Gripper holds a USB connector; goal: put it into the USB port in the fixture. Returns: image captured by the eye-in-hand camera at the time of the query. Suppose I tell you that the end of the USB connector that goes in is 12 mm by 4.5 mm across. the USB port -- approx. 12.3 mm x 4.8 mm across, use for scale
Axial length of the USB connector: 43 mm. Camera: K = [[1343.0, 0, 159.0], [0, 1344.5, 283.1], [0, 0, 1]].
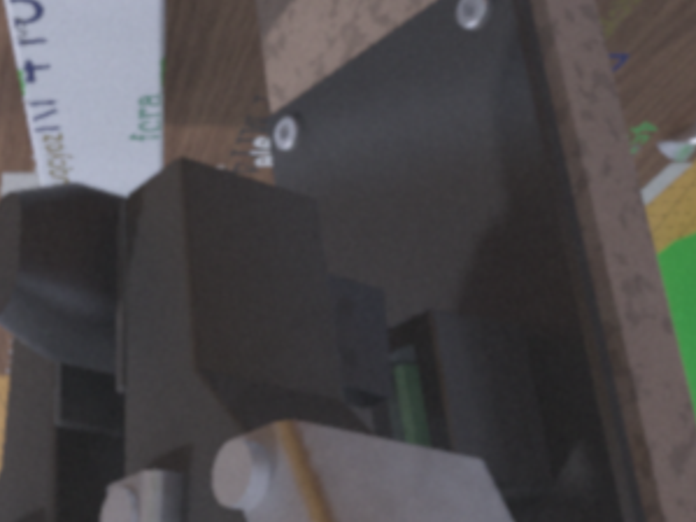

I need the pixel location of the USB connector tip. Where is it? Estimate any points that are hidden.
(375, 349)
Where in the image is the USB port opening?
(406, 406)
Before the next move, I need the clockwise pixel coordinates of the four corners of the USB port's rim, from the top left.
(381, 357), (413, 343), (432, 459), (399, 471)
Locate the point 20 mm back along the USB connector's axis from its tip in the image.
(217, 308)
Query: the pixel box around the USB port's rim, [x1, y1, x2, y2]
[381, 343, 432, 471]
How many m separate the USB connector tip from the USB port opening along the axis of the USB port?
0.003 m
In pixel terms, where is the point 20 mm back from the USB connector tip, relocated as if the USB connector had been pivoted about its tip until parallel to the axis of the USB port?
(222, 325)
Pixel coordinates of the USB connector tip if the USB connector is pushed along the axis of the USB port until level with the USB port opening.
(397, 352)
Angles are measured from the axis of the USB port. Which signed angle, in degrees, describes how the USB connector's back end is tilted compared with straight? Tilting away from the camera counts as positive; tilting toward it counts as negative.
+4°
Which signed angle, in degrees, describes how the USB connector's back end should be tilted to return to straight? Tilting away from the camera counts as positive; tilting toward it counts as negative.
-4°
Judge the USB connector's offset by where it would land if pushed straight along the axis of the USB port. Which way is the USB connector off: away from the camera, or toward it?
away
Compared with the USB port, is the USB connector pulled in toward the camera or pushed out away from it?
Pushed out
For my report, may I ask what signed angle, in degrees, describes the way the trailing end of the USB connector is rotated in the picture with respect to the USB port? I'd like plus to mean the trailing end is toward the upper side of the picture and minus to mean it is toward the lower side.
+4°
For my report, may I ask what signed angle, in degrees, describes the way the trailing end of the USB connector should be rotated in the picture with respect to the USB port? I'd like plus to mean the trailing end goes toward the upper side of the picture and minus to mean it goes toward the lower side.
-4°
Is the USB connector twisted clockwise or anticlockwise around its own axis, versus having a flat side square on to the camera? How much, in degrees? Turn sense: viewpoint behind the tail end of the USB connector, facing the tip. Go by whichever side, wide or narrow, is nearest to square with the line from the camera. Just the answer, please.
27° anticlockwise
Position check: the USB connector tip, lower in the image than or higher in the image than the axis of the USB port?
higher
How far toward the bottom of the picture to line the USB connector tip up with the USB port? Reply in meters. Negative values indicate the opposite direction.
0.005
